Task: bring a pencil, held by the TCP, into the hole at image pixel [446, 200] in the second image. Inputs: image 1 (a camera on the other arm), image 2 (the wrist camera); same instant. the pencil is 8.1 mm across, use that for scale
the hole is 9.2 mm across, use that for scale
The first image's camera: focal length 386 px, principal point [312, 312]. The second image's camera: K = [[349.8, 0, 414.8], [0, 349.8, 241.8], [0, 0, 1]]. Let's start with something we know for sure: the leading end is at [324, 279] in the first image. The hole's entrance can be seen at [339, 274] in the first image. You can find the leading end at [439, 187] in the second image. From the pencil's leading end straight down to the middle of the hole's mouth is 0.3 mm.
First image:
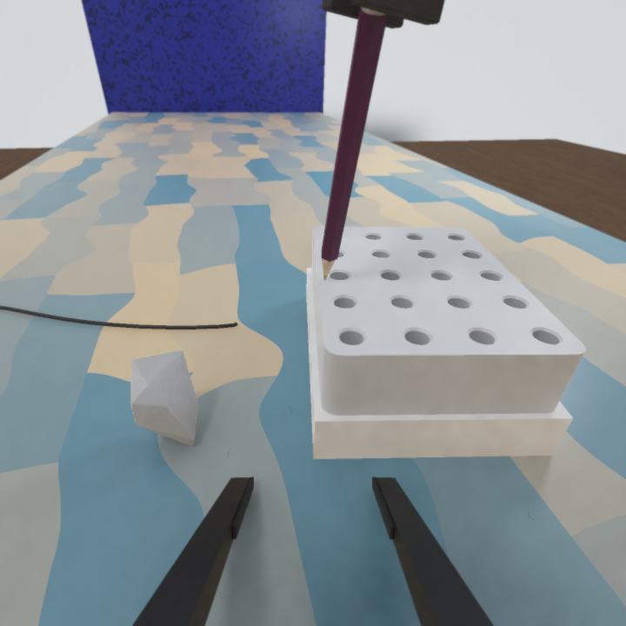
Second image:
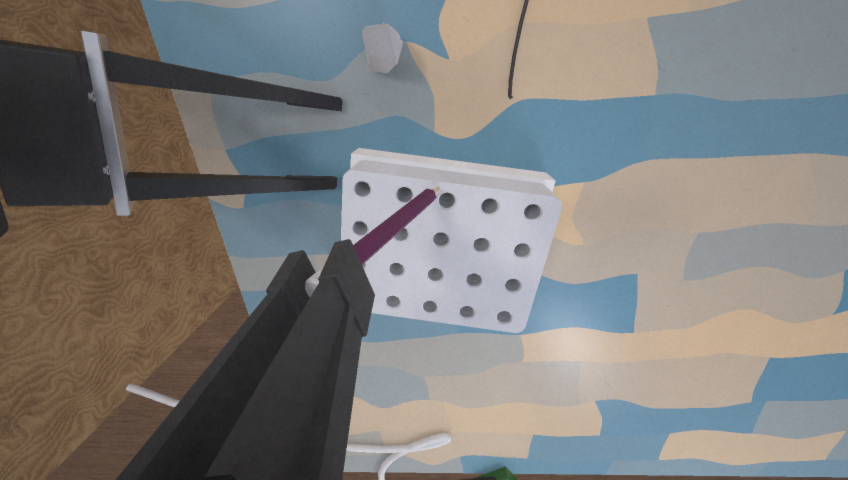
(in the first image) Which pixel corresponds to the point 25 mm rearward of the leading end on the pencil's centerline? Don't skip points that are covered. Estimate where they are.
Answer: [332, 237]

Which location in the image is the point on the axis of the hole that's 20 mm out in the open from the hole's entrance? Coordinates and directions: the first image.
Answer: [342, 234]

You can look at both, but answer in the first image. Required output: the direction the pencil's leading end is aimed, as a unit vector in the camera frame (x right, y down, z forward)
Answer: [-0.10, 0.62, 0.78]

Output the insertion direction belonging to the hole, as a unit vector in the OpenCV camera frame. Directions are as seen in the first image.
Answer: [-0.02, 0.84, 0.54]

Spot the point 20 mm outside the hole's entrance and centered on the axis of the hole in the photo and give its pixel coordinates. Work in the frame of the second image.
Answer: [447, 212]

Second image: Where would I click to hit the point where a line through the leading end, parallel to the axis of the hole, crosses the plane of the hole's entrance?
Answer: [439, 187]

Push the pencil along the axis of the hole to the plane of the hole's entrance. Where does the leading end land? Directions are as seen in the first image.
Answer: [324, 280]

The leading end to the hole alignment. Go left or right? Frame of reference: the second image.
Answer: right

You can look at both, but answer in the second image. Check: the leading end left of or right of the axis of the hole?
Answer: left

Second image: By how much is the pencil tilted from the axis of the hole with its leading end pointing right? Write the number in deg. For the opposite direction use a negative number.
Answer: 19

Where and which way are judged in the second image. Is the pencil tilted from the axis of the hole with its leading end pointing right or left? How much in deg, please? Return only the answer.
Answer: right, 19 deg

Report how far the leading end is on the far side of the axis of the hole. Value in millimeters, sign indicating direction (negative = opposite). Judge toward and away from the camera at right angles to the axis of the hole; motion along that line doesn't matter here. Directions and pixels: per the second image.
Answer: -8.0

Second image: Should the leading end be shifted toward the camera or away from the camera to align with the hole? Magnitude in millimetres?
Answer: away, 8.0 mm

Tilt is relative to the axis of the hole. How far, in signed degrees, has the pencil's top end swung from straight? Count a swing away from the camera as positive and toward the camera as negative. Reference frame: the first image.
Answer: -18°

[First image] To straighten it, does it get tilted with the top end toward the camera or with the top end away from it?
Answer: Top away
